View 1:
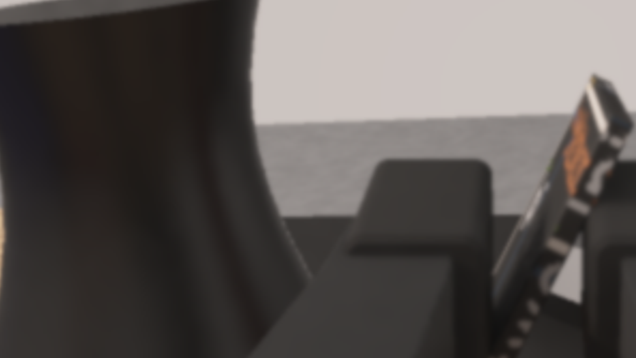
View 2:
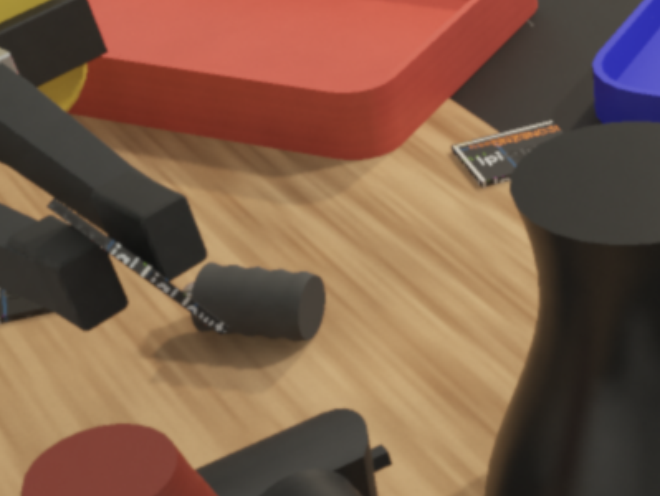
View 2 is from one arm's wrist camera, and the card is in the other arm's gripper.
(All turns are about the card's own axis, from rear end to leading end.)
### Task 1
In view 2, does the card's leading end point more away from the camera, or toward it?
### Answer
Toward
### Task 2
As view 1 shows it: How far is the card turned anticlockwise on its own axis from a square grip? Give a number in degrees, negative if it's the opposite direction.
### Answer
-26
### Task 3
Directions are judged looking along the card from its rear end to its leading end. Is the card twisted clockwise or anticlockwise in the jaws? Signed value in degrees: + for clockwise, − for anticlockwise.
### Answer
26
